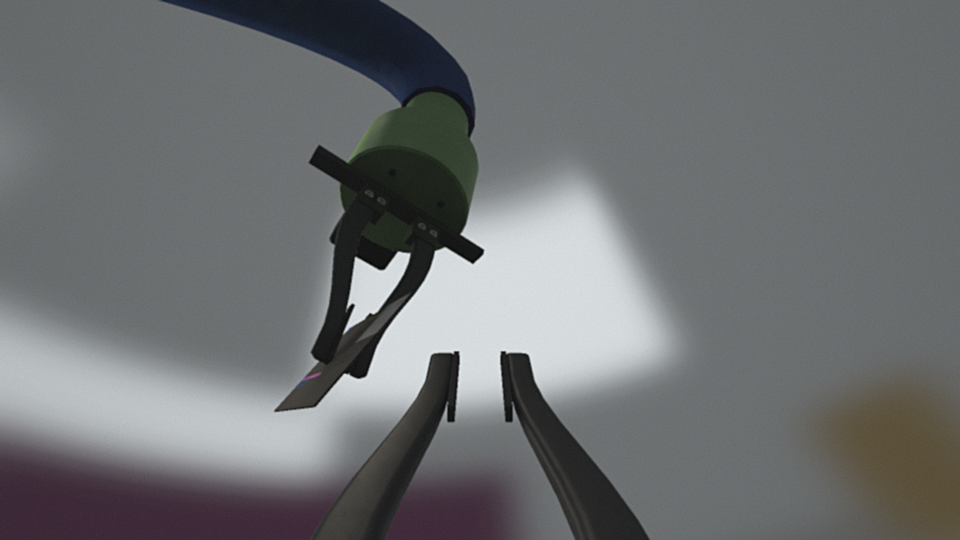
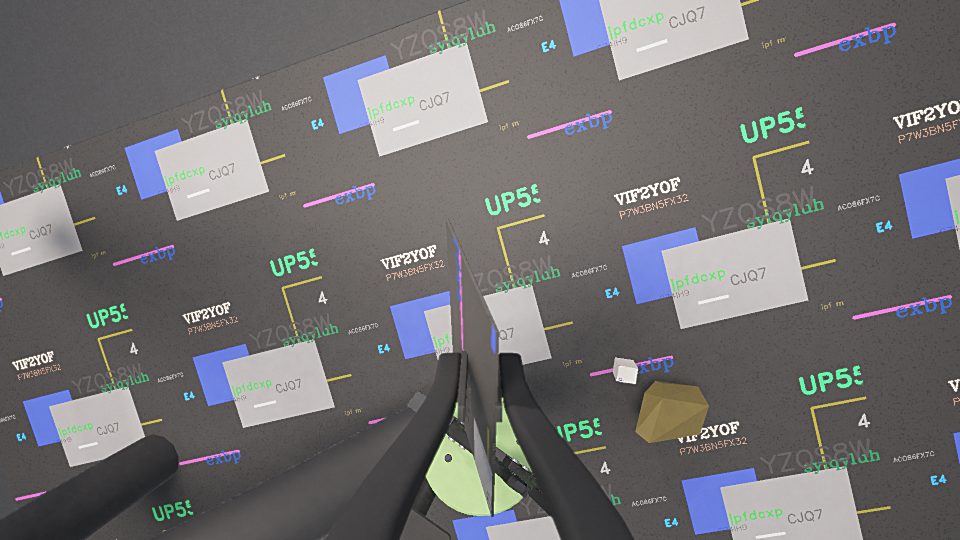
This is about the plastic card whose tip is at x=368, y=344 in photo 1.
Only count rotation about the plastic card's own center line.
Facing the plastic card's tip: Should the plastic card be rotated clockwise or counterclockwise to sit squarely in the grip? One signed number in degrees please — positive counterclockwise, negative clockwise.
16
